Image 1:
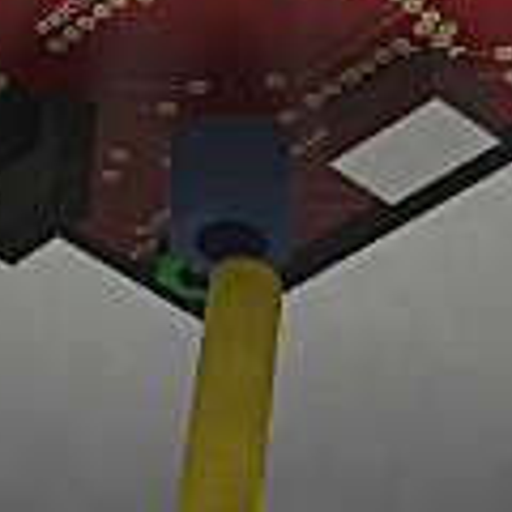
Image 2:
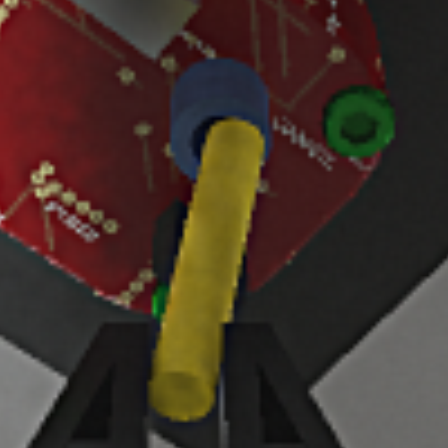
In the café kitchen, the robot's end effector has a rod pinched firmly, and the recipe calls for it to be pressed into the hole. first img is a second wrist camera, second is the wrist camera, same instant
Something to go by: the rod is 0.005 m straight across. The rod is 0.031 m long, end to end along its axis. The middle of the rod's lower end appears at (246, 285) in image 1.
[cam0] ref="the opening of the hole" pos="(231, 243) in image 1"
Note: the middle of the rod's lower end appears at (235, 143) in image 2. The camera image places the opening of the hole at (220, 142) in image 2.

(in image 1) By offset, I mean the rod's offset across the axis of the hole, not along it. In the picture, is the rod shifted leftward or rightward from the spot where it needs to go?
It's shifted rightward.
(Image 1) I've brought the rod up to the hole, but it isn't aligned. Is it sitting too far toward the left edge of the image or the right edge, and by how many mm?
The right edge, 1.0 mm
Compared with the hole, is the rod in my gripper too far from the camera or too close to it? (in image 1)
It's too far from the camera.
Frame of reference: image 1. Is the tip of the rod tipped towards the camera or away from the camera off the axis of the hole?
Away
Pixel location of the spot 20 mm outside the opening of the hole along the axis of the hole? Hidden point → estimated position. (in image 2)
(223, 268)
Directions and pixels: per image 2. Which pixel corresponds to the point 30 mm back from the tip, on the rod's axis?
(181, 388)
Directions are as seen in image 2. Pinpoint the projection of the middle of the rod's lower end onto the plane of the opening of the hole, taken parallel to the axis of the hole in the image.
(235, 130)
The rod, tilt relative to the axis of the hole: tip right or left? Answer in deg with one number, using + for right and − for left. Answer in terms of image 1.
7
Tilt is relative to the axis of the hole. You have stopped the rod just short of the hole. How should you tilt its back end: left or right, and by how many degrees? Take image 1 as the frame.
Right, 7°
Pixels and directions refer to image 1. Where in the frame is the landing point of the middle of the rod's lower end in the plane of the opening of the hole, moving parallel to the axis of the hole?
(246, 255)
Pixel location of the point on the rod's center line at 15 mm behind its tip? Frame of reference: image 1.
(220, 484)
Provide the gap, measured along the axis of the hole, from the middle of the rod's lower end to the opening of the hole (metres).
0.0022 m
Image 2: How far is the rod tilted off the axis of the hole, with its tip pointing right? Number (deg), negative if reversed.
9
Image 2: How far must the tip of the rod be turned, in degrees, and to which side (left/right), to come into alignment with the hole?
9 degrees, left
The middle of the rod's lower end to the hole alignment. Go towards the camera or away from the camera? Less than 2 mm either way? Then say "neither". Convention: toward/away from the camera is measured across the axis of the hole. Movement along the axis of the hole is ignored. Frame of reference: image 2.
neither
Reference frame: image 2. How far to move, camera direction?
1.1 mm away from the camera.
